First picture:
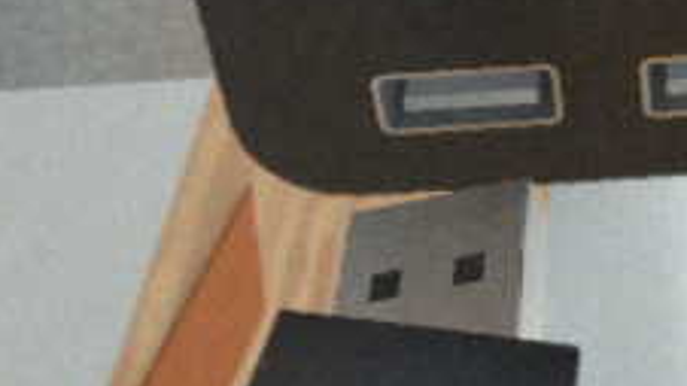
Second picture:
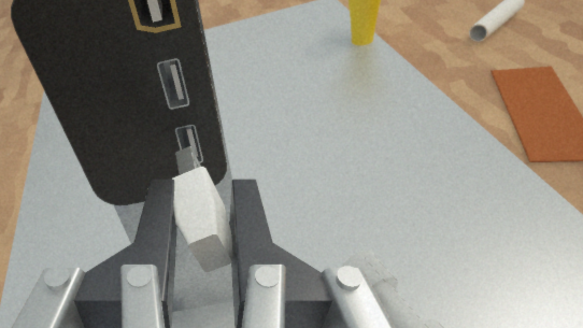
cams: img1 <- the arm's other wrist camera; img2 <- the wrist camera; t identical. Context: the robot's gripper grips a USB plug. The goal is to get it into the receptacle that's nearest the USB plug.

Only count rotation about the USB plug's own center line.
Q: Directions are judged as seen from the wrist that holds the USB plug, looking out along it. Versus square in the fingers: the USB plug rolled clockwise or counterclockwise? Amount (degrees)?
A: counterclockwise, 22°

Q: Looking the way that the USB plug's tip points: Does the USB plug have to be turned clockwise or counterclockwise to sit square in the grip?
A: clockwise

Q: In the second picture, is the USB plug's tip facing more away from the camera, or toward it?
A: away

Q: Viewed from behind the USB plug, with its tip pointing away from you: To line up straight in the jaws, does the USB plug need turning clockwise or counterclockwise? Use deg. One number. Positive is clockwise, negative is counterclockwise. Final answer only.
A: 22
